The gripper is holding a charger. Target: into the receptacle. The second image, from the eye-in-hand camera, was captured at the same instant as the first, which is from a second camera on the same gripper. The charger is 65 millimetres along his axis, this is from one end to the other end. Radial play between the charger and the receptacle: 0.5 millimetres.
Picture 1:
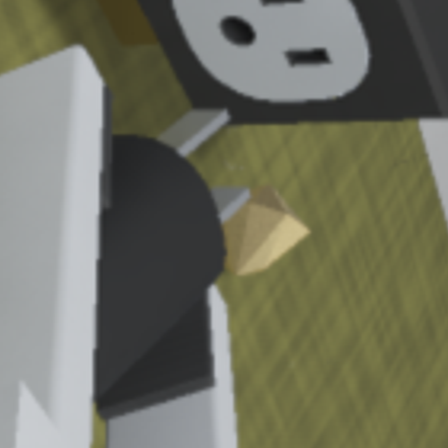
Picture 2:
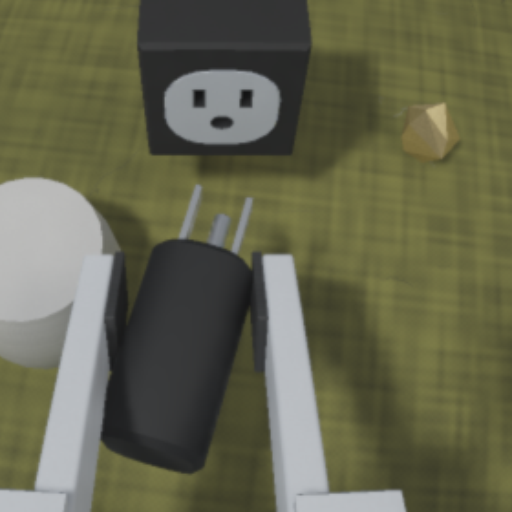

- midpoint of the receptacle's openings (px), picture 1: (267, 29)
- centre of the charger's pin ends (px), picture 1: (194, 152)
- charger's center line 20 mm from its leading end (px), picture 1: (118, 216)
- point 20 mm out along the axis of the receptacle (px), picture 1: (218, 106)
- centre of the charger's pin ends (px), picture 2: (224, 206)
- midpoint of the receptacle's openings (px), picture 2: (222, 110)
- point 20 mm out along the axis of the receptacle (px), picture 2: (223, 172)
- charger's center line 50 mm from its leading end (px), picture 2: (166, 394)
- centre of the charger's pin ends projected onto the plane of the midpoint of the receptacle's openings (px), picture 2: (222, 108)
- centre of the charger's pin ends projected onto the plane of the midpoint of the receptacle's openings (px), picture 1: (271, 28)

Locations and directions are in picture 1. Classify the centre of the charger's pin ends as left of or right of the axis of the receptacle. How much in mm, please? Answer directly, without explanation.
right, 0.6 mm

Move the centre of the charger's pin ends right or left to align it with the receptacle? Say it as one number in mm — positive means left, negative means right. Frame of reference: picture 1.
0.6

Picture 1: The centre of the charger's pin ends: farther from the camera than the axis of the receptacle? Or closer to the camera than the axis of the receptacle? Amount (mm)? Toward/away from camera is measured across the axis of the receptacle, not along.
closer, 0.6 mm

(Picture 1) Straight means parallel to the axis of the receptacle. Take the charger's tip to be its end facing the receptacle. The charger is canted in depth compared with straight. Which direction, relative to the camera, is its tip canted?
Away from the camera

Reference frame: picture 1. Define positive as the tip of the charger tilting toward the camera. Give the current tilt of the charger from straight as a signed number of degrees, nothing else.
-10
